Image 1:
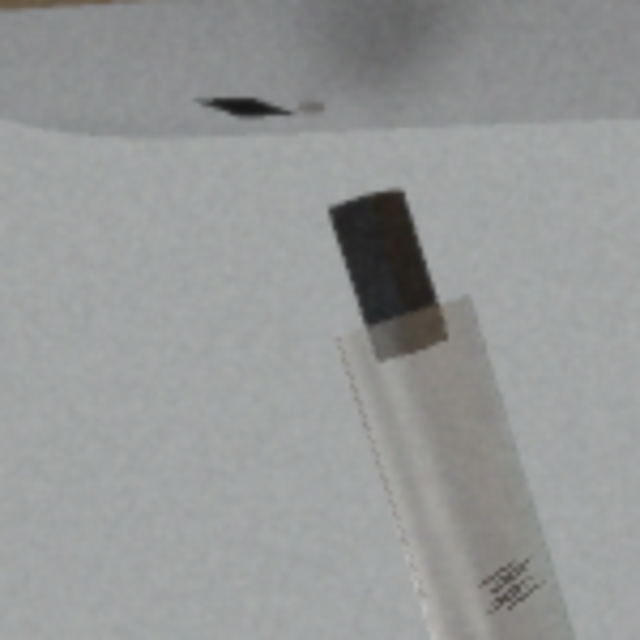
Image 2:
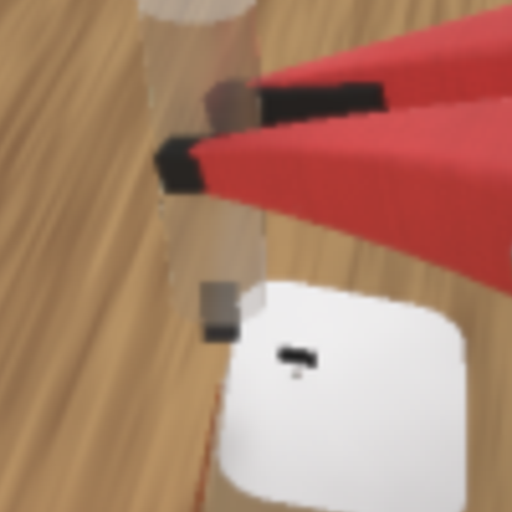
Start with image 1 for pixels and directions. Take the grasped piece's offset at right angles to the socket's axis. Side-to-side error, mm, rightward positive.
9.0 mm

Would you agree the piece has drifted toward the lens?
No

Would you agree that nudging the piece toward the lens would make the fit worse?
No

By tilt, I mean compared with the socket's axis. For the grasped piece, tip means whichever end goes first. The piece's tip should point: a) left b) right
b
